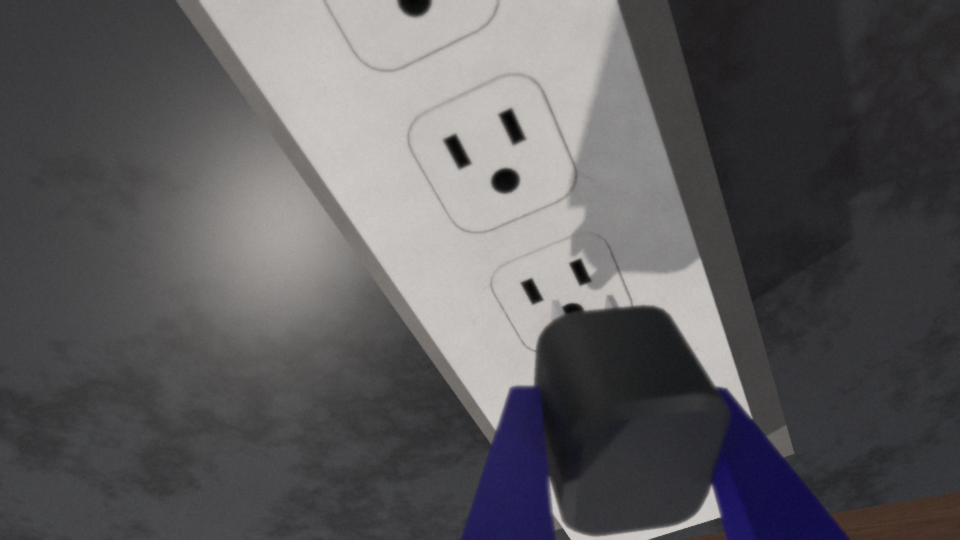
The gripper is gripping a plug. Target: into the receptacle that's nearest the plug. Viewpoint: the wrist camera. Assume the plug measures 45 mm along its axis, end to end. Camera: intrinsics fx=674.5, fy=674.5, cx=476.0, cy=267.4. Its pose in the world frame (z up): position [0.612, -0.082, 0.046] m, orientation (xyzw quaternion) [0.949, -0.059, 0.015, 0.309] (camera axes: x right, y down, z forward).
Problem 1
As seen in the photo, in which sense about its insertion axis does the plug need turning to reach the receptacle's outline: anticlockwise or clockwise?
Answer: anticlockwise
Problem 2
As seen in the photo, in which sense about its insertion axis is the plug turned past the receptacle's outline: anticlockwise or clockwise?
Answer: clockwise
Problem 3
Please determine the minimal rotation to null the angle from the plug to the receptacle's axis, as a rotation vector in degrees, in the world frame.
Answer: [2, -5, 0]
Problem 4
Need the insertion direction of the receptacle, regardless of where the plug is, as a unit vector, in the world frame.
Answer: [0.00, 0.00, -1.00]
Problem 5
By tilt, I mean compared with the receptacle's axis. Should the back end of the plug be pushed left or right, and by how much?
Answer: Left, 5°
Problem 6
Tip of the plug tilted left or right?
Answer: Left
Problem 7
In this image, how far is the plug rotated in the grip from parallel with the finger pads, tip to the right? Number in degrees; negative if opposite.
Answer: -9
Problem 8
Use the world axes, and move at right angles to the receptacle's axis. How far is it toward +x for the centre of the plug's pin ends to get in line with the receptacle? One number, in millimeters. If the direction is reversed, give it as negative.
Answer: -1.9
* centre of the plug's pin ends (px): (579, 324)
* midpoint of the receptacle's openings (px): (563, 296)
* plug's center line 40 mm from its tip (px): (637, 457)
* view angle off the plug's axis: 42°
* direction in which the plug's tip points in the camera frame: [-0.15, -0.55, 0.82]
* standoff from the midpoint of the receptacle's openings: 11.3 mm
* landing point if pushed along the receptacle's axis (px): (570, 295)
